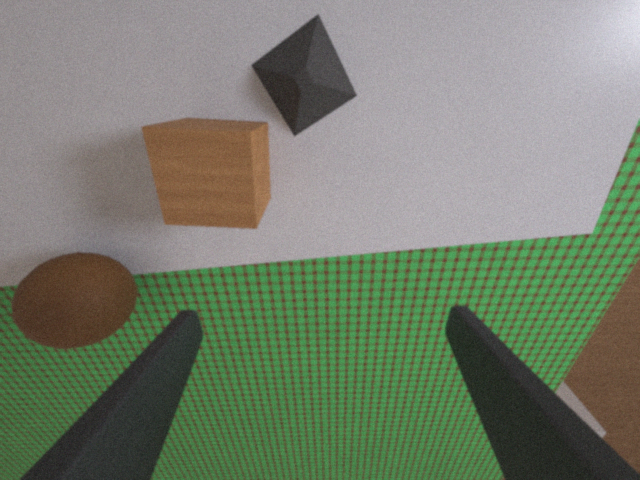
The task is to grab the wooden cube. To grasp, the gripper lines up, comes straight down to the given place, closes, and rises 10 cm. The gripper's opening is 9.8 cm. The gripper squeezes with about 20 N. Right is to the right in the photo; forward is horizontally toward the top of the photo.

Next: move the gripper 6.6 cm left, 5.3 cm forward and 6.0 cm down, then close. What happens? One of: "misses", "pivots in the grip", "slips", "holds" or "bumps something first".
misses

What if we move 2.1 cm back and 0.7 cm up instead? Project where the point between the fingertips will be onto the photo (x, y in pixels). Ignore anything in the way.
(324, 369)

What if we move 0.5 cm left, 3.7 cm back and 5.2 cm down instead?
(313, 302)

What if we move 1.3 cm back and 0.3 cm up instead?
(323, 350)
